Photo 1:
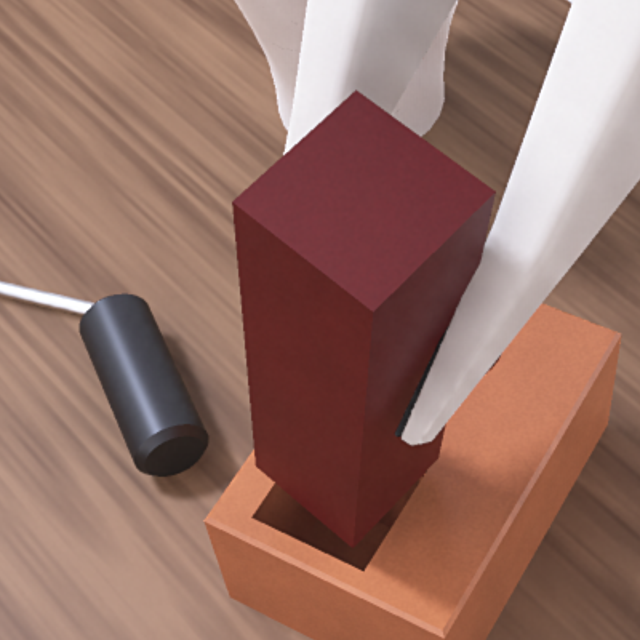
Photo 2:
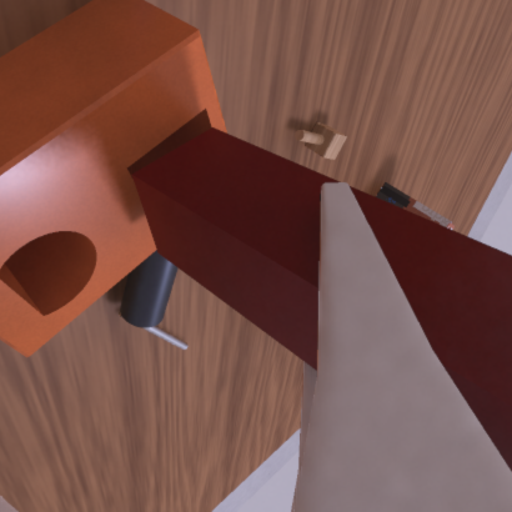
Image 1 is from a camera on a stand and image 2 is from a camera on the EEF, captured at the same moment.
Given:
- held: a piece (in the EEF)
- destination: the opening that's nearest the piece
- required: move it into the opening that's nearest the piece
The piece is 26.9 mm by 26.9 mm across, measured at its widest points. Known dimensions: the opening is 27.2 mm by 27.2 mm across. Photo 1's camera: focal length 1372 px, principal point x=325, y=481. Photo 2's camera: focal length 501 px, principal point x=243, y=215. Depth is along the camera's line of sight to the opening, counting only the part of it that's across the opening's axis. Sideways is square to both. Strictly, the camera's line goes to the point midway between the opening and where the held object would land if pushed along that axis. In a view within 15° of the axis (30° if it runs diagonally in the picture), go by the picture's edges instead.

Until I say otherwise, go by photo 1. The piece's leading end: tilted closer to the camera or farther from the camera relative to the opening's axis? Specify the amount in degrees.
Farther, 9 degrees

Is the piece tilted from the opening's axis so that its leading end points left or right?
Left

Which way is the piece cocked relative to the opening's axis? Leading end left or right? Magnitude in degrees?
Left, 5 degrees

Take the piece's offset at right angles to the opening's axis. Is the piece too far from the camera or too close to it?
Too far from the camera, by 3.2 mm.

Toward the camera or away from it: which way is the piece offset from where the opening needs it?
Away

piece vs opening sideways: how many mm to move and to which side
2.6 mm, left

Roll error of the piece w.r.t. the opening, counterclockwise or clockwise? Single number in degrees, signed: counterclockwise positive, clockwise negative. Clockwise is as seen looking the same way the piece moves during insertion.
-12
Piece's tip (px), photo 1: x=347, y=462
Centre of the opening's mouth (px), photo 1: x=339, y=493
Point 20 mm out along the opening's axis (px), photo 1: x=331, y=442
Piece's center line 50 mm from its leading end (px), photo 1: x=354, y=346
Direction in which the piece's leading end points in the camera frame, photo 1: [-0.01, 0.39, 0.92]
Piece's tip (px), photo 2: x=184, y=191
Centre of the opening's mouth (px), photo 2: x=181, y=170
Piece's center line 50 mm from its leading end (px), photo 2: x=328, y=274
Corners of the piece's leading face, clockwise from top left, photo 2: x=131, y=174, x=212, y=127, x=227, y=204, x=157, y=252
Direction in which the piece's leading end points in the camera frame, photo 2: [-0.69, -0.39, 0.61]
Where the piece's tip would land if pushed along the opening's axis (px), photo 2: x=170, y=179
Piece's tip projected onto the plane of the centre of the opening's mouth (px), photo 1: x=349, y=479
